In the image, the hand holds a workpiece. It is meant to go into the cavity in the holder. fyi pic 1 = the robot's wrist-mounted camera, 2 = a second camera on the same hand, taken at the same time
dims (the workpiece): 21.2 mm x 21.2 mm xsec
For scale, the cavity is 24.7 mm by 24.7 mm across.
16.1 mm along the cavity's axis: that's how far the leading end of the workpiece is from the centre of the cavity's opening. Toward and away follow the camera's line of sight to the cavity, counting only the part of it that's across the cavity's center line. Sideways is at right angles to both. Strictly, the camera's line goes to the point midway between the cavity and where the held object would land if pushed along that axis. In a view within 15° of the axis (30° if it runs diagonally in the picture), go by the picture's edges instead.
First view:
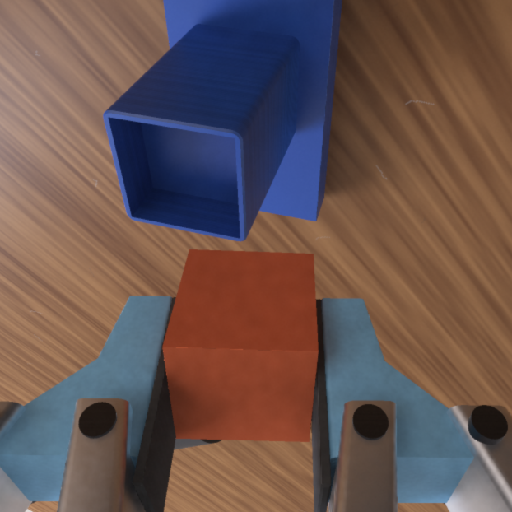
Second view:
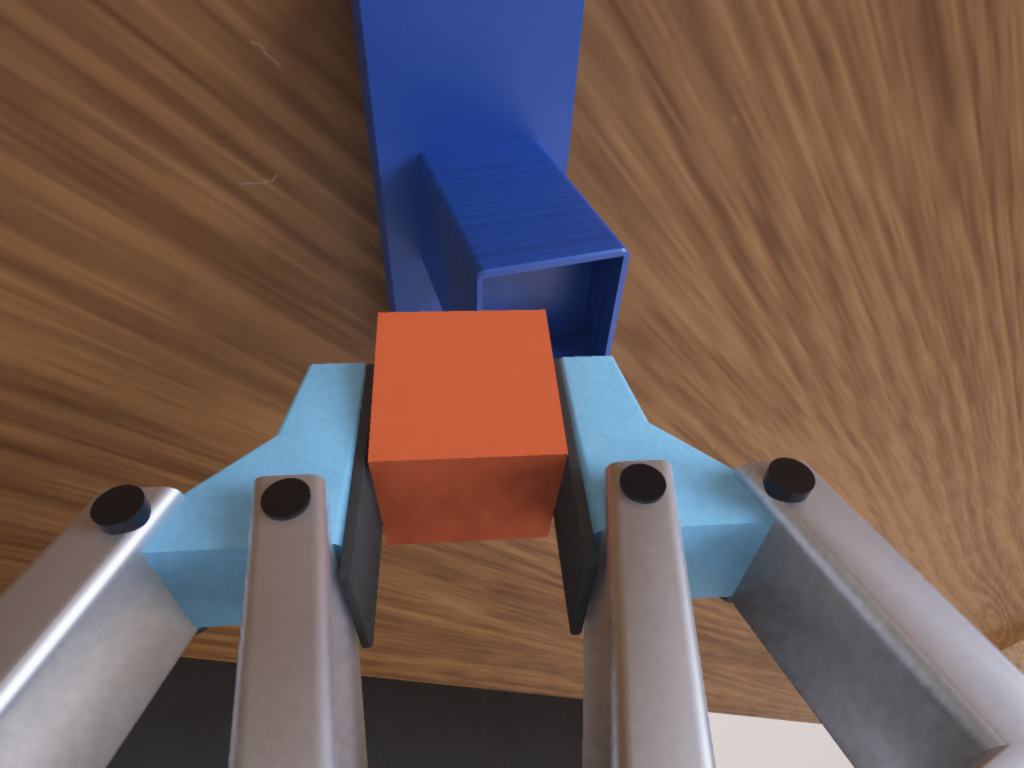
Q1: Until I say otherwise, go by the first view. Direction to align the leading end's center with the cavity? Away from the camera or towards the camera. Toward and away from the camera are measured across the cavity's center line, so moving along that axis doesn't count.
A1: towards
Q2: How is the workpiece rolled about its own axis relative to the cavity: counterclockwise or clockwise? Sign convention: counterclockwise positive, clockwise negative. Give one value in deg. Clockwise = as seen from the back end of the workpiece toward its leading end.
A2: 0
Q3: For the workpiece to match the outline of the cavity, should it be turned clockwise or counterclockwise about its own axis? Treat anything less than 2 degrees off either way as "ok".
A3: ok
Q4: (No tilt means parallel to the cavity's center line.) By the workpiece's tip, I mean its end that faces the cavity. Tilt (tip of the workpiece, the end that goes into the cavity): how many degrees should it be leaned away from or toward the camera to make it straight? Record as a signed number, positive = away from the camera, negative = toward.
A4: -12°
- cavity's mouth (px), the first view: (178, 181)
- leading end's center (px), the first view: (251, 297)
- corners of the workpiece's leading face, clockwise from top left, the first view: (189, 249), (313, 253), (306, 339), (197, 336)
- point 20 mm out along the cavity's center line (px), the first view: (130, 250)
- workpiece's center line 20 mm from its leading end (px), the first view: (242, 389)
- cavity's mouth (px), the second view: (549, 325)
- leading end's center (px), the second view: (463, 364)
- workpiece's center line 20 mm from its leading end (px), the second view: (468, 491)
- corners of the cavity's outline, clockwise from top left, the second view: (482, 278), (624, 255), (603, 364), (482, 389)
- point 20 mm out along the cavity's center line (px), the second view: (595, 404)
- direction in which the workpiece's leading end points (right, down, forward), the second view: [-0.08, -0.79, 0.61]
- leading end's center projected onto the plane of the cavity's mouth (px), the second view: (435, 297)
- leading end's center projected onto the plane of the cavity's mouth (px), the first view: (275, 238)
